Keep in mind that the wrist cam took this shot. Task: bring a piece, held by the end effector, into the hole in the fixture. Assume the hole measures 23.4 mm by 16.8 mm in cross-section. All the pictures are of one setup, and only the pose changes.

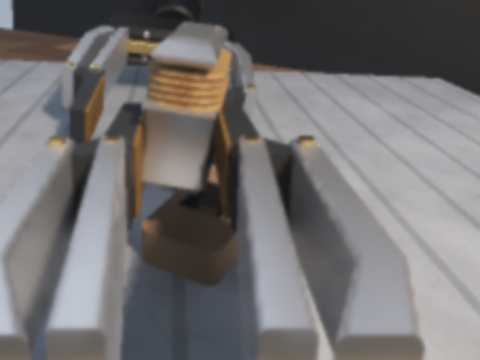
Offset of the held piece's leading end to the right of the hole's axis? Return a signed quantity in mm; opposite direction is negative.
-13
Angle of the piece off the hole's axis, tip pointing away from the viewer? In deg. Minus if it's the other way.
1
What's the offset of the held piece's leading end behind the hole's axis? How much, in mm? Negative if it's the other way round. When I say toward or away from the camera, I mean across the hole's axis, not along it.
-8
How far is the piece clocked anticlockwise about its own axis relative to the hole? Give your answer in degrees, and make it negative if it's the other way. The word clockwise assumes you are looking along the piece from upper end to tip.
18
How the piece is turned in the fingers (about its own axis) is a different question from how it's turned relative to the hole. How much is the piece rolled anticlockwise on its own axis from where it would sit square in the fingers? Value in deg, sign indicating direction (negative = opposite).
-9
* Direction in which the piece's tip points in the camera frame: [-0.10, 0.95, 0.30]

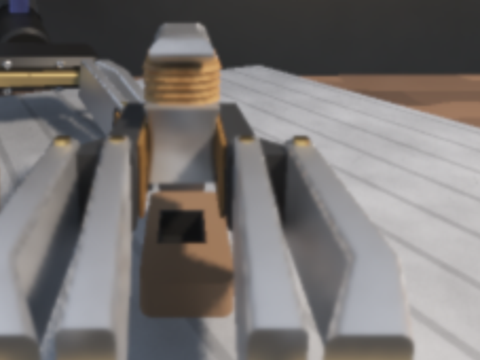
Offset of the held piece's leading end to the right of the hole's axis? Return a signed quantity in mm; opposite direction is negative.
0
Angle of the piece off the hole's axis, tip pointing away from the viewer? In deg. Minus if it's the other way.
0
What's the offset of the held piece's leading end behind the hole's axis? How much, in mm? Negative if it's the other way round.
0
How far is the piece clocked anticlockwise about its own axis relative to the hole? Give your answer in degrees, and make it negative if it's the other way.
0
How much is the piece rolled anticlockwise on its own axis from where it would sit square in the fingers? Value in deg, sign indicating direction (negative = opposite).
0
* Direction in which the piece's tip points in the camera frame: [0.00, 0.97, 0.25]

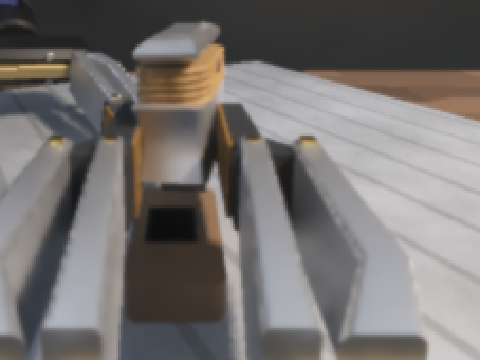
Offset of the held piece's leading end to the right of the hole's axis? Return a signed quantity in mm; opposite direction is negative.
7
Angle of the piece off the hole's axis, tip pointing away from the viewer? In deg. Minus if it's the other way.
0
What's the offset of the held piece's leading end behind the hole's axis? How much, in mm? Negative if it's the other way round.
10
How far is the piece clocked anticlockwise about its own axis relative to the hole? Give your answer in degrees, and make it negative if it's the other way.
-12
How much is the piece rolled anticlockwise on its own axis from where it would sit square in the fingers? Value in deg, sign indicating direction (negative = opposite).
-12
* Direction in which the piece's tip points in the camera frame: [0.05, 0.97, 0.25]

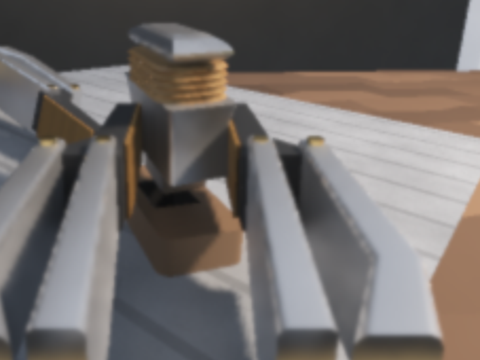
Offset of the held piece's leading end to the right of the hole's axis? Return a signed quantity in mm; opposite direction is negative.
3
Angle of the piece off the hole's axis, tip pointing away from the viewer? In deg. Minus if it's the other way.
3
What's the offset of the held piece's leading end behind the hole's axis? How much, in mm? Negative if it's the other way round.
-3
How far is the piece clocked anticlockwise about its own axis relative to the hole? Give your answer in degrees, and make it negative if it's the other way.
-2
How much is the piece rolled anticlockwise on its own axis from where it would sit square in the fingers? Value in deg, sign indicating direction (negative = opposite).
20
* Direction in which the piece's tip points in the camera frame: [0.00, 0.97, 0.25]

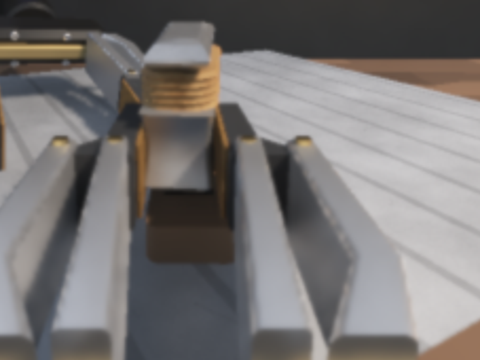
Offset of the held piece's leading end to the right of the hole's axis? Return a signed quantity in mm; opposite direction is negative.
-2
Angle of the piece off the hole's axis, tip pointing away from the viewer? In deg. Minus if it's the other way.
3
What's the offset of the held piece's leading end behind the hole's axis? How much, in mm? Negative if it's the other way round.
-2
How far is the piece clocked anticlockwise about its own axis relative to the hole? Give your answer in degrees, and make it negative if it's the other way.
-5
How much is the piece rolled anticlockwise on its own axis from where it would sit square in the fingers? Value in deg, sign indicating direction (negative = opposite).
-5
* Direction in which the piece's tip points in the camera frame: [0.00, 0.95, 0.31]

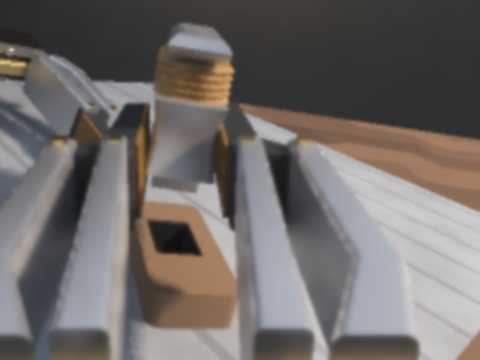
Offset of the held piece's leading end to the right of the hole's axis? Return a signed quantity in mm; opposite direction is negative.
-5
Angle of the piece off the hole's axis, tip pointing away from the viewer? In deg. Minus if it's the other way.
1
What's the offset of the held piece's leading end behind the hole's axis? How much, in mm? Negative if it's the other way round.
-2
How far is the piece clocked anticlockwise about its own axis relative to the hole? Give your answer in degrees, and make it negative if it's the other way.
-13
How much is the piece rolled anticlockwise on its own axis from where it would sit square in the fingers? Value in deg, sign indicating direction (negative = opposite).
0
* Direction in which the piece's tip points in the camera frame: [-0.16, 0.96, 0.21]

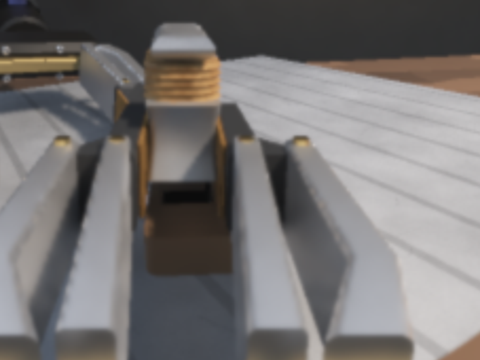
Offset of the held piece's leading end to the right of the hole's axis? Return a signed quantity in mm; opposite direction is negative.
-2
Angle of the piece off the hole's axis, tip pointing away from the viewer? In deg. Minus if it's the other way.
0
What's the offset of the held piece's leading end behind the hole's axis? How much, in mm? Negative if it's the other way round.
2
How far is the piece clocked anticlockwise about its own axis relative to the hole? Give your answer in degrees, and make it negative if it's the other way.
2
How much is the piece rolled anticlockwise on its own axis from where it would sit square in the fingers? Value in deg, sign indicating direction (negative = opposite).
2
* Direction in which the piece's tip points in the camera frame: [0.00, 0.97, 0.23]

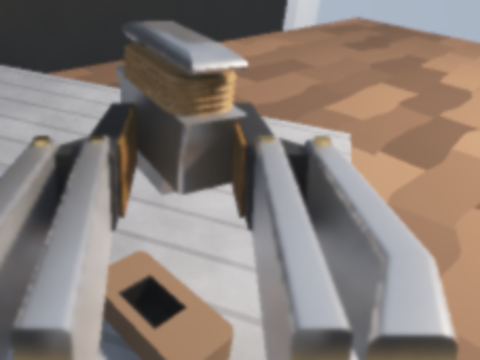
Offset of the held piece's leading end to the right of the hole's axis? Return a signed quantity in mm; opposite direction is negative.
2
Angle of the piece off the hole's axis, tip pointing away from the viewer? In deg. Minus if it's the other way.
0
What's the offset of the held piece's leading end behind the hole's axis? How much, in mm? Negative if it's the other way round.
0
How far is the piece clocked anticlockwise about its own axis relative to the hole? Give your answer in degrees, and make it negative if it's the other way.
-14
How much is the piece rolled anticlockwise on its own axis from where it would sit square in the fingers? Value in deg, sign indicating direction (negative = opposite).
29
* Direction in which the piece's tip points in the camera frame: [-0.08, 0.93, 0.35]
